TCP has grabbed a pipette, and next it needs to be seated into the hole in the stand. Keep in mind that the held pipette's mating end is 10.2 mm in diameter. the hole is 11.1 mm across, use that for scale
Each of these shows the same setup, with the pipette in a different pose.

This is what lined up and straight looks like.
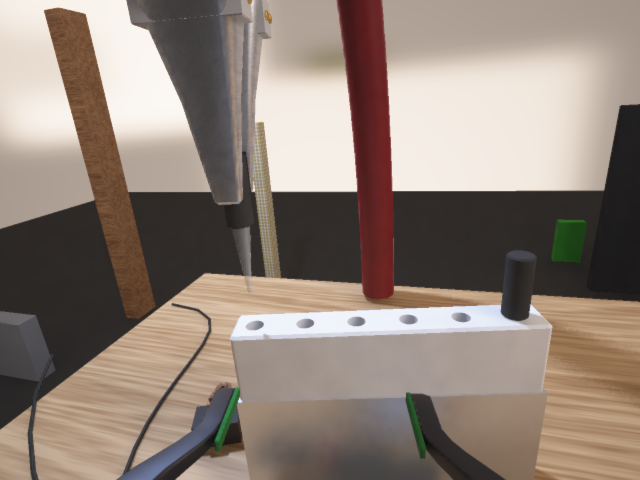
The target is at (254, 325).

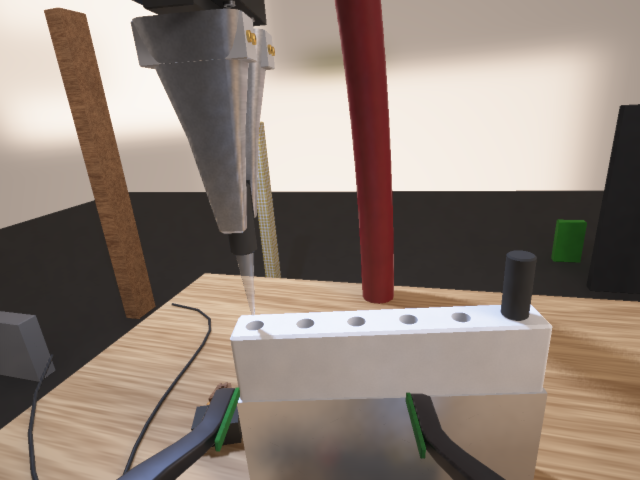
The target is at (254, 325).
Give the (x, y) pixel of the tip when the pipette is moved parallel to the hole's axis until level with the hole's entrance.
(254, 325)

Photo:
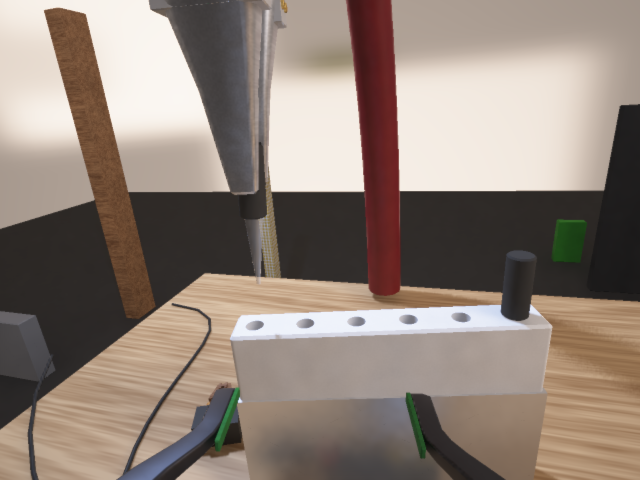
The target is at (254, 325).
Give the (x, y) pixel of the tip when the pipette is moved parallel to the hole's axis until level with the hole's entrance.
(263, 323)

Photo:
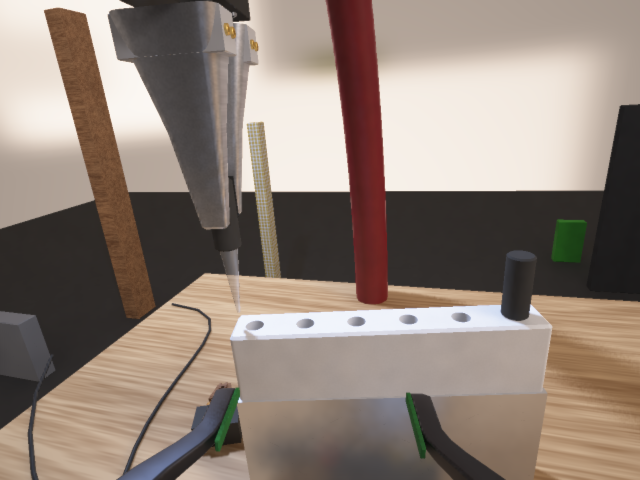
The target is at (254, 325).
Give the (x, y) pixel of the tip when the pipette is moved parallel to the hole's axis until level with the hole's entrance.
(241, 326)

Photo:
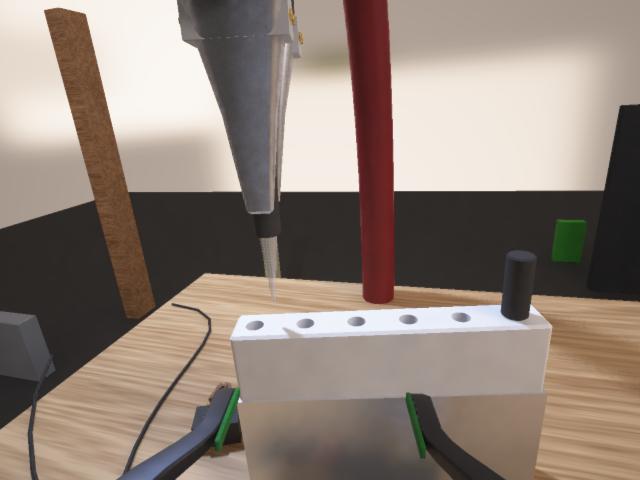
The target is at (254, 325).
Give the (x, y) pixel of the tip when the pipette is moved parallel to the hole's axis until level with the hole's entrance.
(276, 322)

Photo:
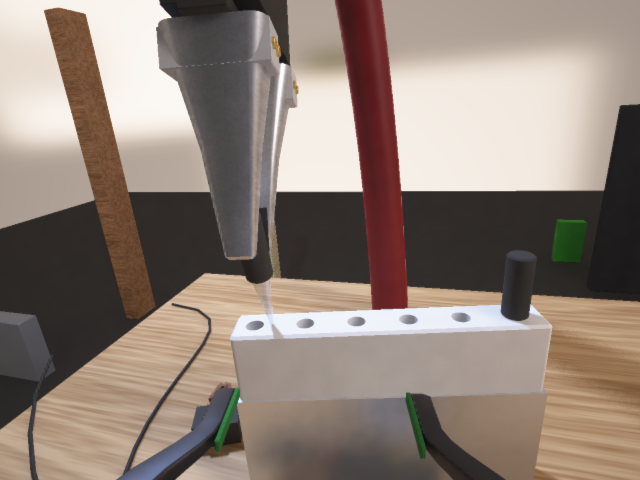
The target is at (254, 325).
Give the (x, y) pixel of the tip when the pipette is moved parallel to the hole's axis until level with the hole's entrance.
(272, 324)

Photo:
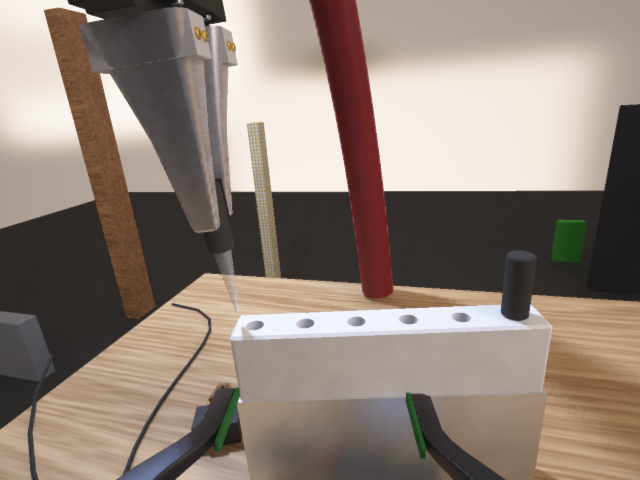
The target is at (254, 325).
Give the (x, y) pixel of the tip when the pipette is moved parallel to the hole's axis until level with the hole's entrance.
(239, 324)

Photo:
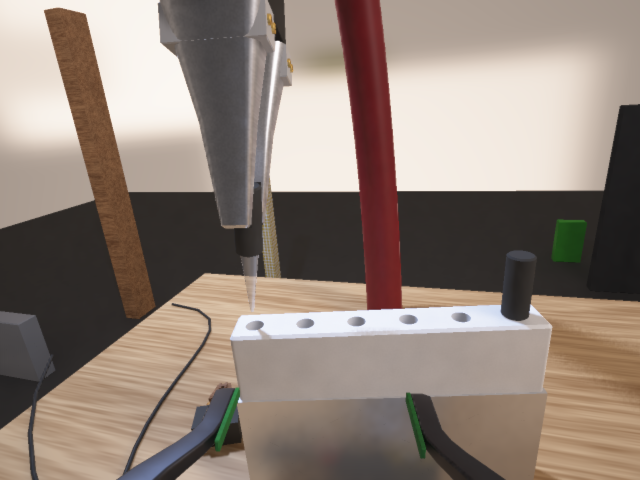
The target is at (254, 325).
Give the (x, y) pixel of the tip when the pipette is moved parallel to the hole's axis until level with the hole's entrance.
(254, 325)
